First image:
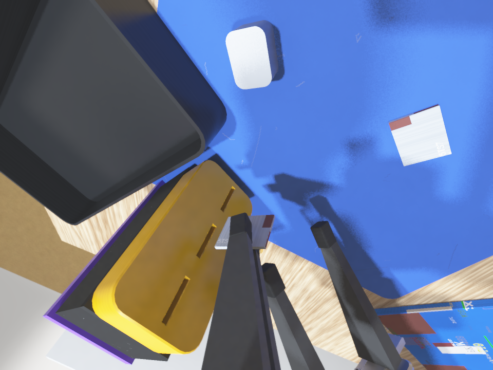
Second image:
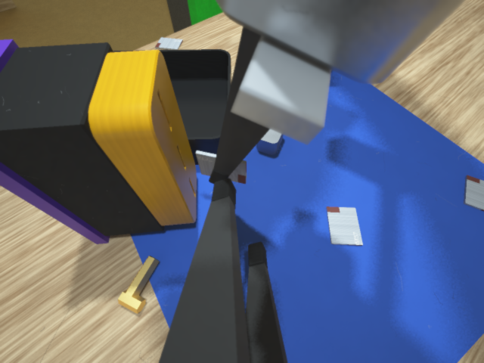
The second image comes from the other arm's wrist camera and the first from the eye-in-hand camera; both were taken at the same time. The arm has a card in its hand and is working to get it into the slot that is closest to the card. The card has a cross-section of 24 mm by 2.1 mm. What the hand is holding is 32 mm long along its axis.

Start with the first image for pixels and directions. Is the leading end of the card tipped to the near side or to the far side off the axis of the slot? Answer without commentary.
Near side

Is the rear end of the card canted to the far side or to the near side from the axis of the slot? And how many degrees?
Far side, 12°

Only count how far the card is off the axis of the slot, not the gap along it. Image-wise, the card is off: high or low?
High

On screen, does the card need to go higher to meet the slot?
No

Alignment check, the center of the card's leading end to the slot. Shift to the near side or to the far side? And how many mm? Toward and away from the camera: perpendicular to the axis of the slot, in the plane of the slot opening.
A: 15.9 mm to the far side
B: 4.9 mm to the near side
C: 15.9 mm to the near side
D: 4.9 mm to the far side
B

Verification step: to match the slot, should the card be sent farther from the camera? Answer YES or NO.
NO

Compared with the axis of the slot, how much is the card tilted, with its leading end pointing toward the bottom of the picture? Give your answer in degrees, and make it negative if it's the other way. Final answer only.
-16

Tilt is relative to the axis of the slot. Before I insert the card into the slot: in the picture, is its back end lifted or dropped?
Dropped
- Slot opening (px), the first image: (206, 240)
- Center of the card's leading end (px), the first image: (222, 232)
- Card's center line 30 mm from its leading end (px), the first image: (267, 231)
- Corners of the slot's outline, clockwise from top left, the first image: (212, 224), (215, 227), (200, 258), (196, 255)
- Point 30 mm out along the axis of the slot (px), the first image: (240, 227)
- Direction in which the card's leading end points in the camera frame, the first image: [-0.89, 0.10, 0.45]
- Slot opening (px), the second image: (181, 157)
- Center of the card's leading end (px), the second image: (198, 163)
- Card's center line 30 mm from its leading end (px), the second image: (243, 172)
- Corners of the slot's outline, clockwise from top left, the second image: (177, 143), (185, 166), (185, 170), (177, 147)
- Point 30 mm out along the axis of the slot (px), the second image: (228, 154)
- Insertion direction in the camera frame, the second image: [-1.00, 0.08, -0.04]
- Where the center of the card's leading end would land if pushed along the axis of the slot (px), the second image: (183, 164)
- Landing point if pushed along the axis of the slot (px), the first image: (211, 236)
